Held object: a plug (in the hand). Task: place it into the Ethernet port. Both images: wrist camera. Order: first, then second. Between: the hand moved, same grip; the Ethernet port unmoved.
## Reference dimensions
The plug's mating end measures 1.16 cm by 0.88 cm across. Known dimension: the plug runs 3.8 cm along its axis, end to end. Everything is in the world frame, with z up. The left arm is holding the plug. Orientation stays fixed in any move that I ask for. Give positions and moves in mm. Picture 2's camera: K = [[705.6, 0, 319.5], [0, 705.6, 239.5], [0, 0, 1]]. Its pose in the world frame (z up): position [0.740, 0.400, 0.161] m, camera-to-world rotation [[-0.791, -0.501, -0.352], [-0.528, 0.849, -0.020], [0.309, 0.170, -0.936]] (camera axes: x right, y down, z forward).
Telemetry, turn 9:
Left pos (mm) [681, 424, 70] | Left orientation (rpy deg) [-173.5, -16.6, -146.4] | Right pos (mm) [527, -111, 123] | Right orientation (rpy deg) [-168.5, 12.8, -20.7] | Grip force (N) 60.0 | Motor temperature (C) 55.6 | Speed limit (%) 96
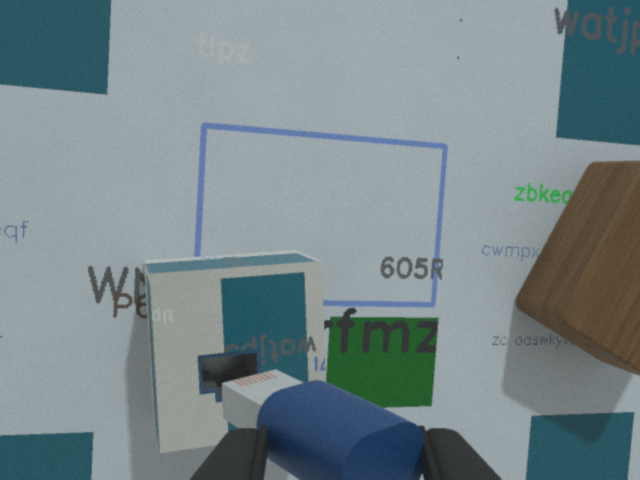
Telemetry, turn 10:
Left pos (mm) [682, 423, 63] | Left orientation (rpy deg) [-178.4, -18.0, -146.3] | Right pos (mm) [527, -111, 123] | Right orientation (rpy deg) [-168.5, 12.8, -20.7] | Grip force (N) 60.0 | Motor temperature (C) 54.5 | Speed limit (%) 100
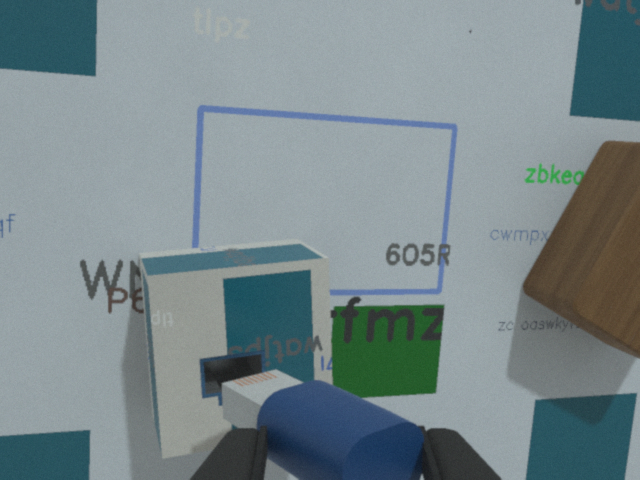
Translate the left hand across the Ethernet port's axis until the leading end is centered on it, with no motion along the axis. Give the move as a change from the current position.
[-1, 2, 0]
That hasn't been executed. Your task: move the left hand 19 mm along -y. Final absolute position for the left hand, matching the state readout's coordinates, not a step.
[682, 404, 63]
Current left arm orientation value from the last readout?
[-178.4, -18.0, -146.3]
